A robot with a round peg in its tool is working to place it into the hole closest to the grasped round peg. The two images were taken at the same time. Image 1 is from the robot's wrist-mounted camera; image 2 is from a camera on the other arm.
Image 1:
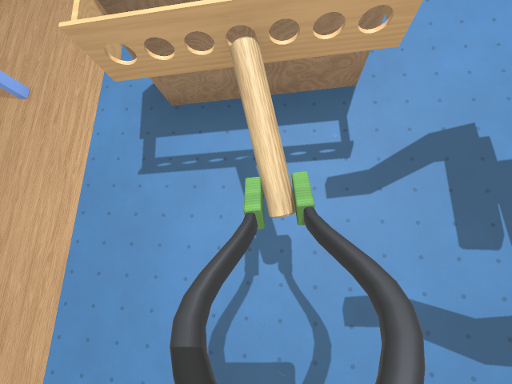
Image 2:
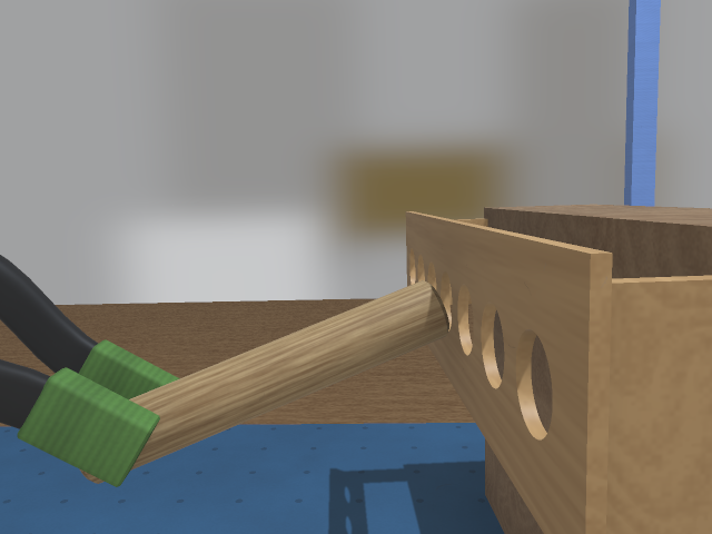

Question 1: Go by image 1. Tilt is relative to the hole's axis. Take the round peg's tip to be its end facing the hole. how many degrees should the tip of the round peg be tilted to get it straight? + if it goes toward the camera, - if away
-17°

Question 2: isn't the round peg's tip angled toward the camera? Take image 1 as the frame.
yes

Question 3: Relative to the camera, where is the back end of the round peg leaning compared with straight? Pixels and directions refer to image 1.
Away from the camera

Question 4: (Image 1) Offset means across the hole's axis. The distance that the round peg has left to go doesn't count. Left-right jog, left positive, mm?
1.1 mm

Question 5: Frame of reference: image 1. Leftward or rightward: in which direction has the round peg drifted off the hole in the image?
Rightward

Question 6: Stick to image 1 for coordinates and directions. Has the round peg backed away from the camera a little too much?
Yes

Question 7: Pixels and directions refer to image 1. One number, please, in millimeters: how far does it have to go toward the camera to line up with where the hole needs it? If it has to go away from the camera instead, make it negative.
+0.9 mm

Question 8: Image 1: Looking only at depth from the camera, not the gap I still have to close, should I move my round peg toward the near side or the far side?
Toward the near side.

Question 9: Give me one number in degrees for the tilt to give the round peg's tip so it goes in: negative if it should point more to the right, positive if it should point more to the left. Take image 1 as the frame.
-12°

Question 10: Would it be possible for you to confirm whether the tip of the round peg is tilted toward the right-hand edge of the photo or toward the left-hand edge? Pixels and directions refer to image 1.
It is tilted toward the left-hand edge.
